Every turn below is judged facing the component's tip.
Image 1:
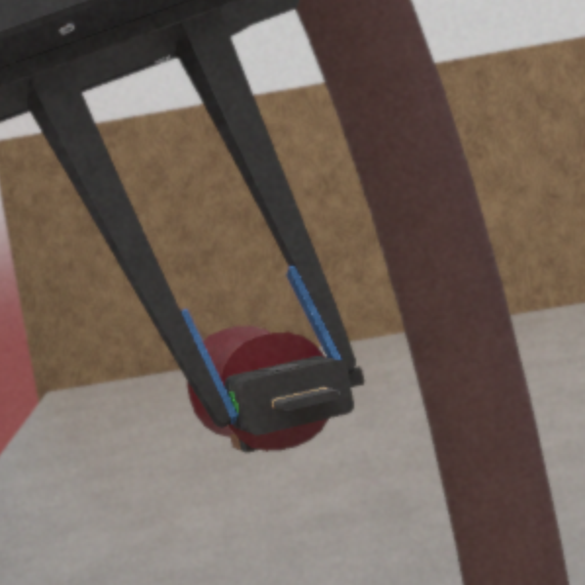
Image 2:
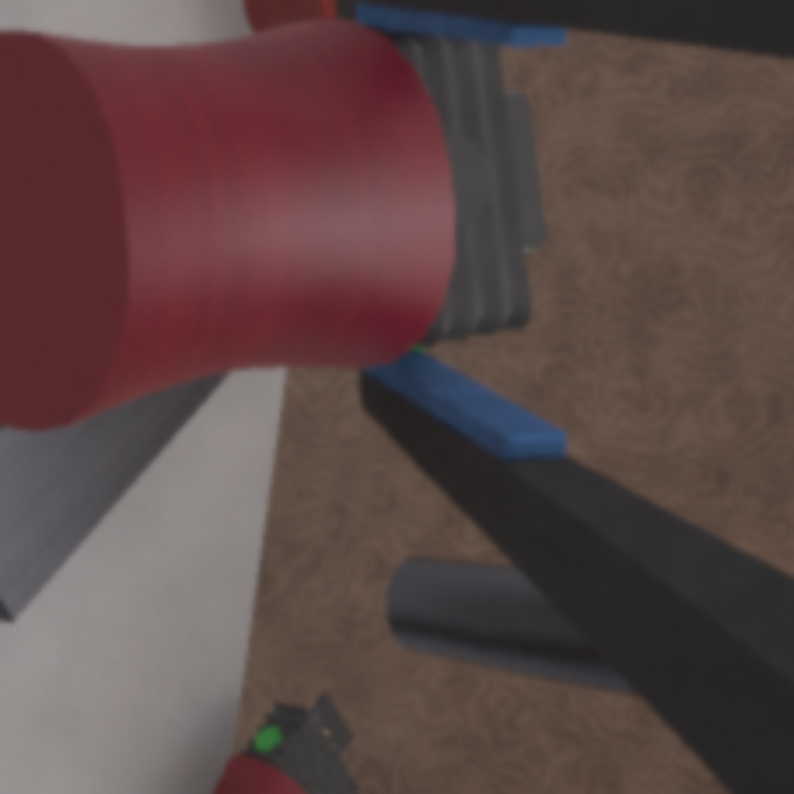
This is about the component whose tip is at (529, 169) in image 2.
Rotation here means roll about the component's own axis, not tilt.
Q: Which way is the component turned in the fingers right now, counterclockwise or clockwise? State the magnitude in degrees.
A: clockwise, 9°

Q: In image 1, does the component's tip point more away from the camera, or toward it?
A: toward

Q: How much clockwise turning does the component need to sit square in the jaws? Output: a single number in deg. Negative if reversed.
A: -9
